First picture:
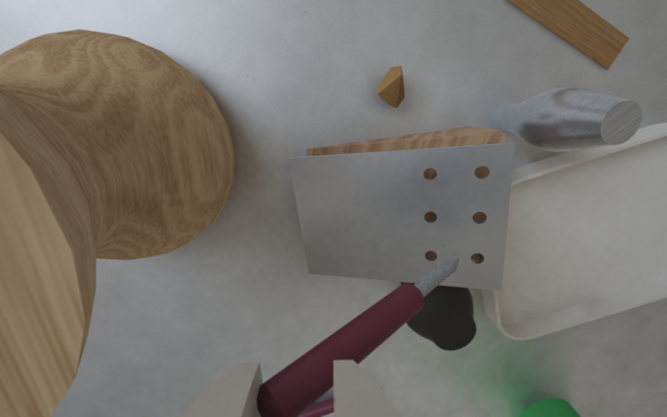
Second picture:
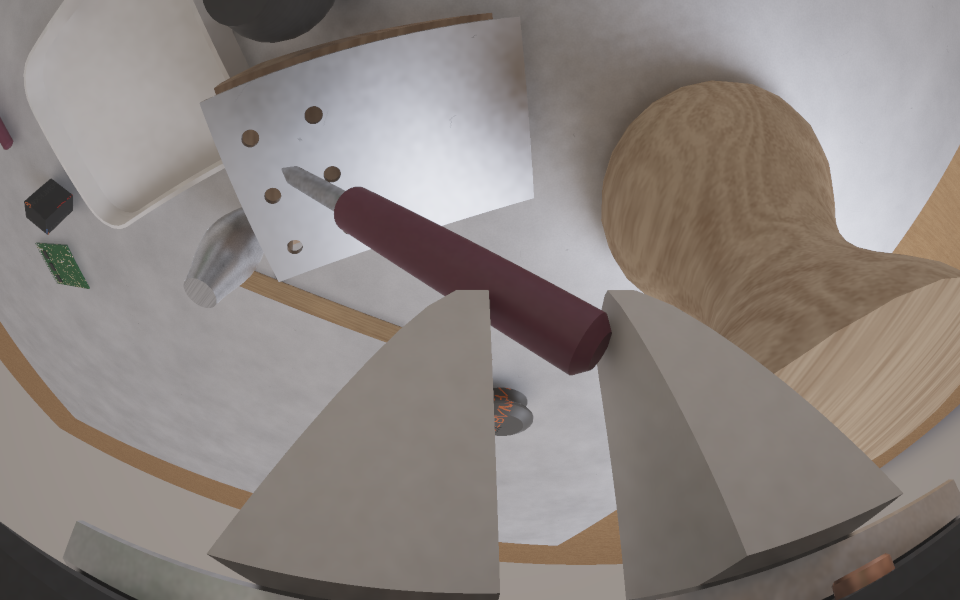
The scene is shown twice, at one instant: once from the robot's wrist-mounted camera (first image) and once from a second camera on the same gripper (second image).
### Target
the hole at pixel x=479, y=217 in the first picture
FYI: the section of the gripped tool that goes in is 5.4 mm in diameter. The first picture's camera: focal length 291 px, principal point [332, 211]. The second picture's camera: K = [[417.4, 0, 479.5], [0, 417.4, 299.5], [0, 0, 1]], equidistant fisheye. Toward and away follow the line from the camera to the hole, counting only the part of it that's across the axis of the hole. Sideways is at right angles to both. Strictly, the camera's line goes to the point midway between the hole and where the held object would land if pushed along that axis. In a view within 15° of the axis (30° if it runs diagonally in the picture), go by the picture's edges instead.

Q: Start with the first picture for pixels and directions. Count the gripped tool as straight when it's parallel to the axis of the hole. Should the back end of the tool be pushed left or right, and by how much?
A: Right, 25°

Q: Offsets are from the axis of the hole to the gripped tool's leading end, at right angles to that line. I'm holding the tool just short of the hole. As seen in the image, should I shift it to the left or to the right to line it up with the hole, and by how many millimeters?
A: To the right, 11.3 mm

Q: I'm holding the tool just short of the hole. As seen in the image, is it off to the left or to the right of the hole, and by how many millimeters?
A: To the left, 11.3 mm

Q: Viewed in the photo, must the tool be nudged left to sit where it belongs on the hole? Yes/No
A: No

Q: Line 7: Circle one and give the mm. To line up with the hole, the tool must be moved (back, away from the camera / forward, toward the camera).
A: Forward, toward the camera, 10.9 mm

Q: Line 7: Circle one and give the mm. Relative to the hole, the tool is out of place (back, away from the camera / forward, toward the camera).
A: Back, away from the camera, 10.9 mm

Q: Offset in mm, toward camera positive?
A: -10.9 mm

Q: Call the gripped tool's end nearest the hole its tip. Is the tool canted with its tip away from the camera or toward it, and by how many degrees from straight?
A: Tip away from the camera, 11°
